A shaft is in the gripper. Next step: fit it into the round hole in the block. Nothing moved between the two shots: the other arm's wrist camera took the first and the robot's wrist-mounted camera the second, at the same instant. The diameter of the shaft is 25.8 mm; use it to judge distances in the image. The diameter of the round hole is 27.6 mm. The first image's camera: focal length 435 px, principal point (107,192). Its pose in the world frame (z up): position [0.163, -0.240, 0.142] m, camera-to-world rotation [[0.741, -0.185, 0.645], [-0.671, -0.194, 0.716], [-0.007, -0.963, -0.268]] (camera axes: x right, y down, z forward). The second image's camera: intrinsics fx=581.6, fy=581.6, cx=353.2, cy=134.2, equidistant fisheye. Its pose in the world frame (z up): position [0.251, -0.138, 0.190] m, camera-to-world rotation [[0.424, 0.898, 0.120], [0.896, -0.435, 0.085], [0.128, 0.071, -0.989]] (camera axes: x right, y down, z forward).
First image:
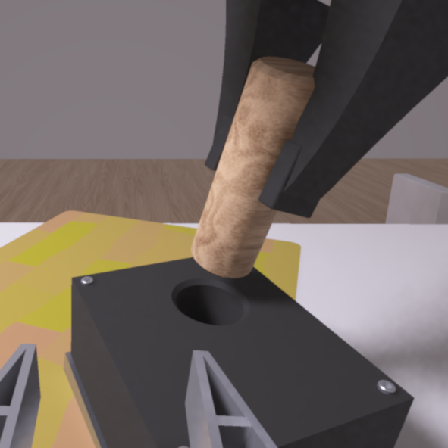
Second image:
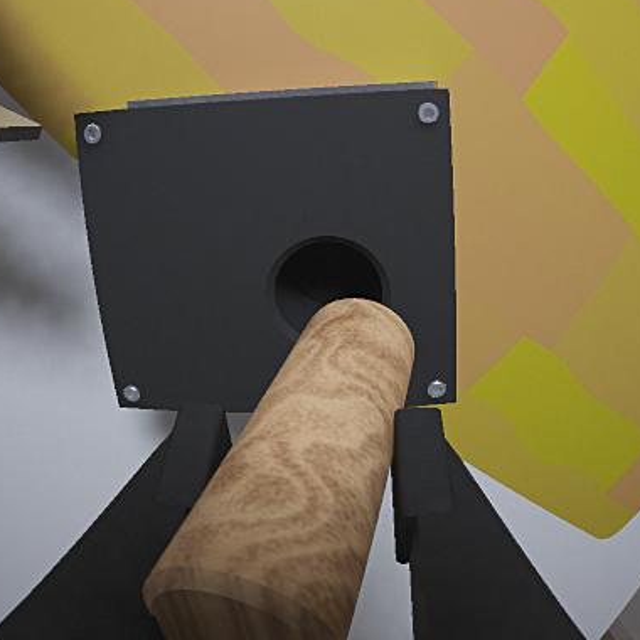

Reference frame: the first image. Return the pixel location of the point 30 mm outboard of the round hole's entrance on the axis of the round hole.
(219,235)

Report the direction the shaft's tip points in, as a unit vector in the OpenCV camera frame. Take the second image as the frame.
[0.19, -0.14, 0.97]

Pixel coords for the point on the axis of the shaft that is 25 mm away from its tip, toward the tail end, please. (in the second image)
(336,403)

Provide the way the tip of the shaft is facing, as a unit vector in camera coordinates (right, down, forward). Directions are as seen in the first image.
[-0.15, 0.84, 0.53]

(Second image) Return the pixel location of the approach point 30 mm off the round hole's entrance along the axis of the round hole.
(321,346)

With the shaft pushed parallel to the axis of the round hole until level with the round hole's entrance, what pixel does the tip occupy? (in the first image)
(215,286)

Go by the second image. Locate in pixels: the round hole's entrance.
(327,296)

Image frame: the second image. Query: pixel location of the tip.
(360,344)

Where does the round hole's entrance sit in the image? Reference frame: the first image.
(210,300)

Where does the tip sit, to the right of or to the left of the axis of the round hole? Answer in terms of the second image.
right

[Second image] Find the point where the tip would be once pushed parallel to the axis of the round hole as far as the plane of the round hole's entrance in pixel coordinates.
(359,322)

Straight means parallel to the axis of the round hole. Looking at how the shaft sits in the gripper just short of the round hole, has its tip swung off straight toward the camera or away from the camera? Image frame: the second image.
Its tip has swung 4° toward the camera.

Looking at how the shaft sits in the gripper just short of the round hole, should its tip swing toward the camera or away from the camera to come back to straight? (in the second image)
Its tip should swing 4° away from the camera.

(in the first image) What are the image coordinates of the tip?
(220,259)

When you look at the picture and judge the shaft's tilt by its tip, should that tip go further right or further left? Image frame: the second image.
The tip should go further left.

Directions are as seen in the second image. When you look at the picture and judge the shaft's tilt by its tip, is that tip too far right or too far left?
The tip is too far right.

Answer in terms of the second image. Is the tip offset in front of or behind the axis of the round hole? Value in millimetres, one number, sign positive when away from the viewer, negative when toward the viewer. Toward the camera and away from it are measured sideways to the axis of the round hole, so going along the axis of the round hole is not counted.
6.9

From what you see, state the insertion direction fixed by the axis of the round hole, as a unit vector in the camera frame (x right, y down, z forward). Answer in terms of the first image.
[-0.04, 0.92, 0.38]

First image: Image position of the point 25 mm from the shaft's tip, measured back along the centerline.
(238,211)

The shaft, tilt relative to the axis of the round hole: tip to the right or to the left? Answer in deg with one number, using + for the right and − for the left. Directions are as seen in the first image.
-9

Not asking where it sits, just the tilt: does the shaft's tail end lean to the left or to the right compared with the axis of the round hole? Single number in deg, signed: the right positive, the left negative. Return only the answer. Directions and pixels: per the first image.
9
